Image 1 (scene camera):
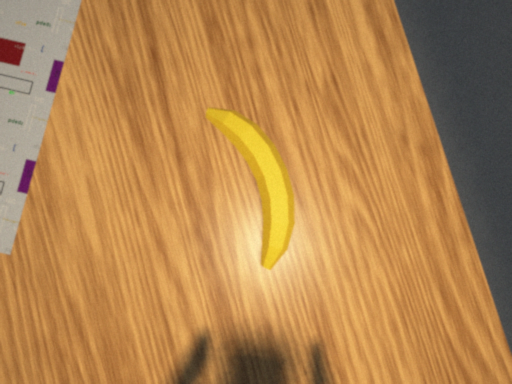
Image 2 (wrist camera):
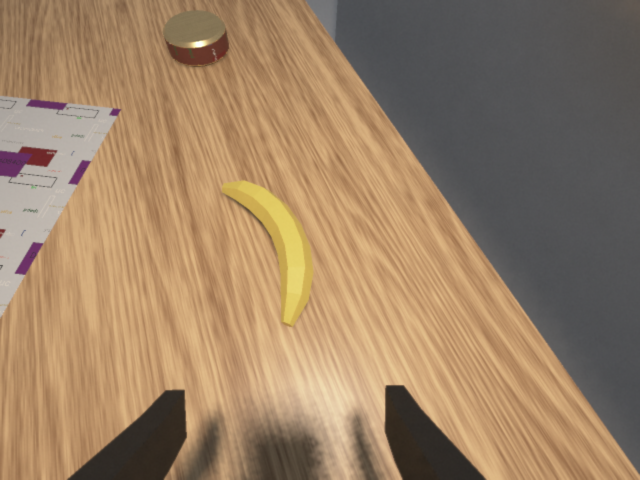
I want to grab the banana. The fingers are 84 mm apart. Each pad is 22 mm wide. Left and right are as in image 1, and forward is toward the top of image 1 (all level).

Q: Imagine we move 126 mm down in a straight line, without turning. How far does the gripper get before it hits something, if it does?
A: All the way
